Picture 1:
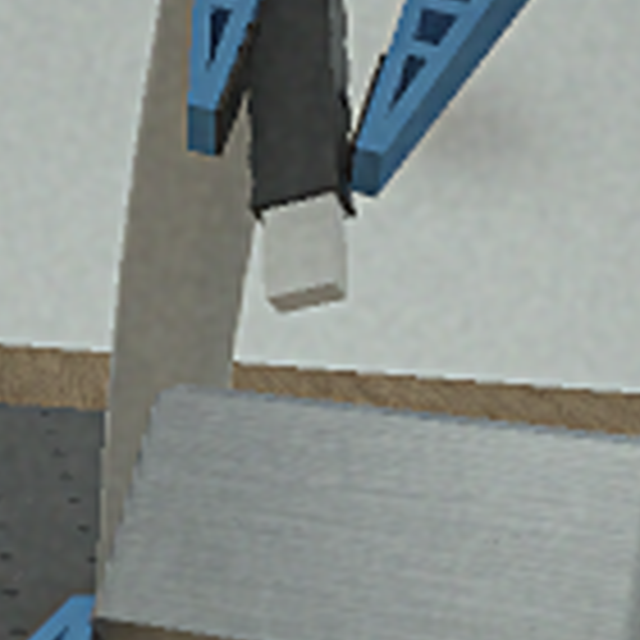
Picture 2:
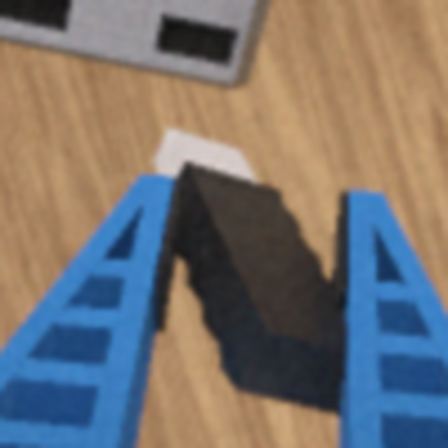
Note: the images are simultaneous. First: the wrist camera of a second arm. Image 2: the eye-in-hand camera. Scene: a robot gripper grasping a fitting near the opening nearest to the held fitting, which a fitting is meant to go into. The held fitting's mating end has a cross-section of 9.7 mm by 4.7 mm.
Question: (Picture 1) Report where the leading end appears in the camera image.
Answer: x=306, y=298

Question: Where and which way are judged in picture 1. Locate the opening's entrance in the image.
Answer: x=267, y=479

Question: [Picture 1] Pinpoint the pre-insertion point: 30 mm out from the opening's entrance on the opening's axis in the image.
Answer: x=320, y=271

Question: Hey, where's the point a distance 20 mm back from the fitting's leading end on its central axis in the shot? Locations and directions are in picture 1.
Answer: x=301, y=160

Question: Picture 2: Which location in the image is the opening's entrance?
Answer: x=196, y=40

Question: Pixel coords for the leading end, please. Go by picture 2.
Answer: x=196, y=154

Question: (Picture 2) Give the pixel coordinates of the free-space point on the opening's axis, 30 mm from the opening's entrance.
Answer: x=186, y=152

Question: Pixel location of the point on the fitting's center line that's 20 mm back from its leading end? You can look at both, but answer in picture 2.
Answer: x=236, y=235

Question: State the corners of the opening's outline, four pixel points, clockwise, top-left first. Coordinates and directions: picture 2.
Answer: x=161, y=13, x=239, y=29, x=229, y=66, x=153, y=50

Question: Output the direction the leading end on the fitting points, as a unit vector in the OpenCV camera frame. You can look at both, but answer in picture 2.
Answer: [-0.19, -0.49, 0.85]

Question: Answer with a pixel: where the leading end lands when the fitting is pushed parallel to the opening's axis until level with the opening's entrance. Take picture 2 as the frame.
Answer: x=203, y=53

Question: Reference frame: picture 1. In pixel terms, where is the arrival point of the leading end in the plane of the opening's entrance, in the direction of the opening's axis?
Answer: x=257, y=485

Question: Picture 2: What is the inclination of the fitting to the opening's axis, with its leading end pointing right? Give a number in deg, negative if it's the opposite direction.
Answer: -14.4

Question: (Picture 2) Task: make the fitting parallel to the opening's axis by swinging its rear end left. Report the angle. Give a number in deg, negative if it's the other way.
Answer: 14.4

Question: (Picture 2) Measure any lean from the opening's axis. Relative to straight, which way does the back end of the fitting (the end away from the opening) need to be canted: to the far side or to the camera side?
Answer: Far side

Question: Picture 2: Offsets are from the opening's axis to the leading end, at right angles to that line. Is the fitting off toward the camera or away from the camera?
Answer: away from the camera

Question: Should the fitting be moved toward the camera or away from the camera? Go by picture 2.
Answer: toward the camera

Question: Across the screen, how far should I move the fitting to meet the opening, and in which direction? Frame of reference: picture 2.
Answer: 1.2 mm to the left

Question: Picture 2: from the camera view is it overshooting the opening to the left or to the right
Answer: to the right

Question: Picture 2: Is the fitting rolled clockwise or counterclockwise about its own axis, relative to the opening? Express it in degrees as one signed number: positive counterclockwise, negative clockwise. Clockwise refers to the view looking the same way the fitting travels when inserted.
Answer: -12.4

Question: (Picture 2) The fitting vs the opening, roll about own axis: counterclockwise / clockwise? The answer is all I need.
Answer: Clockwise

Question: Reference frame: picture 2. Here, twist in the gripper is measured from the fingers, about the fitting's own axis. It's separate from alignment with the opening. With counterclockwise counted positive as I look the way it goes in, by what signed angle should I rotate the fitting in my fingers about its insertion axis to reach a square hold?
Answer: 21.9°

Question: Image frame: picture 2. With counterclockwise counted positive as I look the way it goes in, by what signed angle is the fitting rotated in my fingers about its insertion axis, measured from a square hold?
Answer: -21.9°
